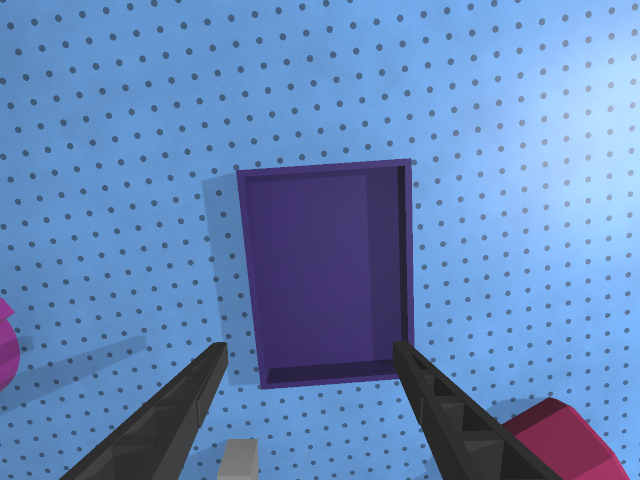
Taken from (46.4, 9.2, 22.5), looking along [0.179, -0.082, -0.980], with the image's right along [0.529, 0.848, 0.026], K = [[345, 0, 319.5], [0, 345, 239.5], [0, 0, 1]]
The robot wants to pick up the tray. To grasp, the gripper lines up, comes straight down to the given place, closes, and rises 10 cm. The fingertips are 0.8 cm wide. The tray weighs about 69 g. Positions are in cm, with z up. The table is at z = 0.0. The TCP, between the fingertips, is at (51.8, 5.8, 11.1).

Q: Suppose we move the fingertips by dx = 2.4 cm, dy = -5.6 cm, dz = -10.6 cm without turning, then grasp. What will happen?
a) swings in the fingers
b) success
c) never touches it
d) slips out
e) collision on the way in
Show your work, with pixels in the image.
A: Open fingertips: (217, 340) and (303, 339)
Their height above the table: 0.5 cm
Way in: clear.
The fingers overlap it by 1.6 cm from their tips.
Width at the pads: 0.3 cm
Once gripped, the pads press on it head-on.
Weight: about 69 g
Center of mass: (330, 274), 6.6 cm horizontally from the middle of where it's gripped
The pads can hold that.
Answer: b
